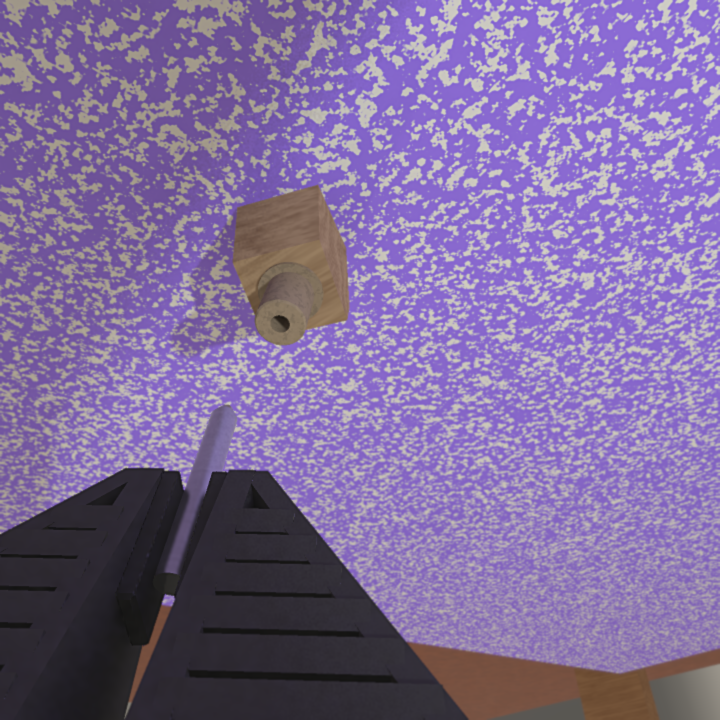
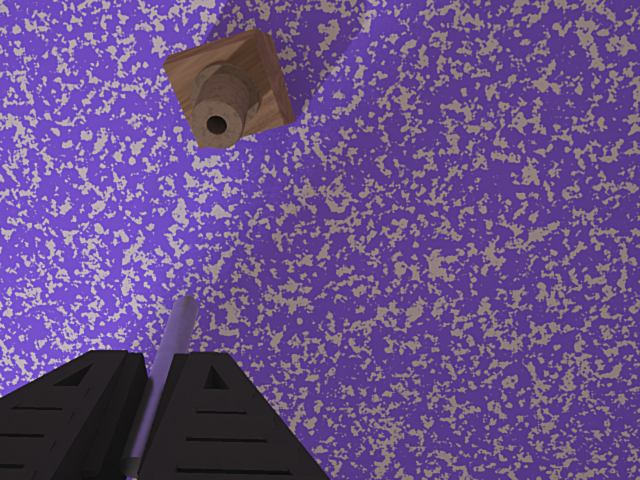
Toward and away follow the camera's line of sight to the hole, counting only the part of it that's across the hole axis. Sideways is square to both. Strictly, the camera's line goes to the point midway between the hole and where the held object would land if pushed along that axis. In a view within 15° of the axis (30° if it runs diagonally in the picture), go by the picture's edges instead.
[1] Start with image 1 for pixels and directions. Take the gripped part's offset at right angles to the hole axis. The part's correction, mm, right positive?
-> 3.7 mm
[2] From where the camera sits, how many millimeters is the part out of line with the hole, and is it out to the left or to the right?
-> 3.7 mm, to the left
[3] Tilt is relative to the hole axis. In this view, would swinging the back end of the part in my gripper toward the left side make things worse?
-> No
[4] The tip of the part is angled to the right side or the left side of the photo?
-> It is angled to the left side.
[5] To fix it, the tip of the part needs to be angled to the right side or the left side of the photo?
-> It needs to be angled to the right side.
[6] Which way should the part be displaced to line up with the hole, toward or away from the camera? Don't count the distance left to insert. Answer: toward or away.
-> away
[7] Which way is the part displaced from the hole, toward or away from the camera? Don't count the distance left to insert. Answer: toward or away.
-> toward
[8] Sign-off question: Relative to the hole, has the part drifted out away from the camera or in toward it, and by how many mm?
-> In toward the camera, 8.8 mm
